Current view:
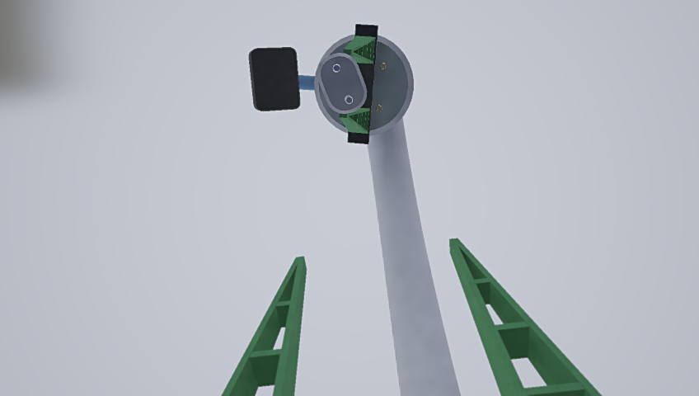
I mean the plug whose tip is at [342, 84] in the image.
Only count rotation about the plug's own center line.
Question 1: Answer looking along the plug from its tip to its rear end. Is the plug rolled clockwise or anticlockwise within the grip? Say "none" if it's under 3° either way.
anticlockwise
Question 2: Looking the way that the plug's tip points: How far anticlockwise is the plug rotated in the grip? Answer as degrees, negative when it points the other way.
-26
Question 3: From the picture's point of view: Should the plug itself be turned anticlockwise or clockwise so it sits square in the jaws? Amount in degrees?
26° clockwise
